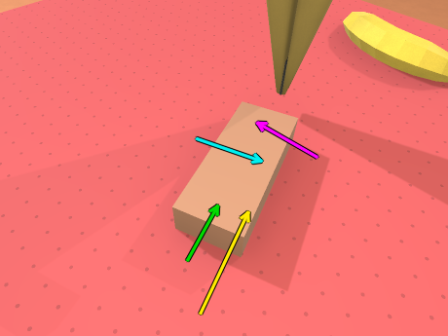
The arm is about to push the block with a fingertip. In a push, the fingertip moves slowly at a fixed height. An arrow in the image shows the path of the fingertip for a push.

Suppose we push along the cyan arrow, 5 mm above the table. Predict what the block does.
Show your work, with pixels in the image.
The push goes from (196, 138) to (261, 161).
In the image, it goes mostly right.
The center of mass is at (241, 168). Projected to the push's height, it's at (241, 174).
The push's line passes above the center of mass.
Pushing right, above the center of mass, turns it clockwise.
Answer: It slides, and turns clockwise by about 30° (seen from above).
